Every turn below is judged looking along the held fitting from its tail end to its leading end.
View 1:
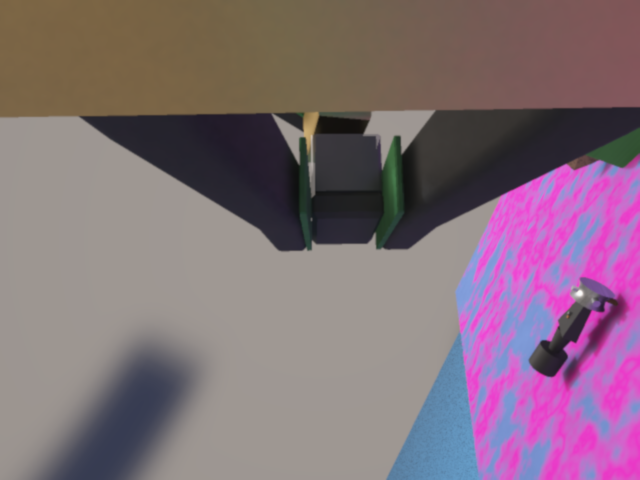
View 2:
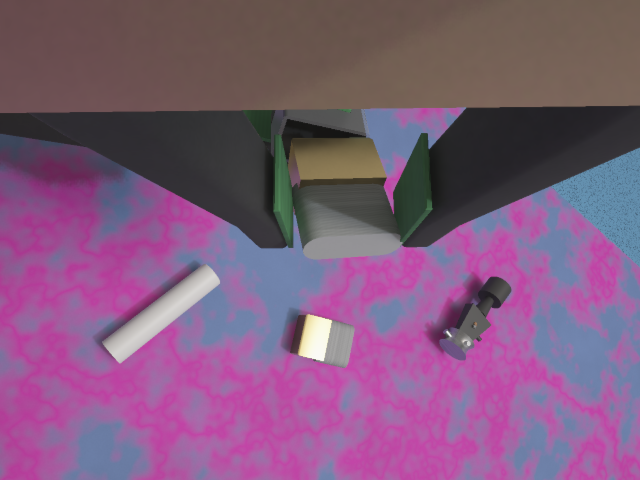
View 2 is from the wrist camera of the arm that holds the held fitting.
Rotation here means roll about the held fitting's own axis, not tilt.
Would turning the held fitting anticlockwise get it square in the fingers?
Yes
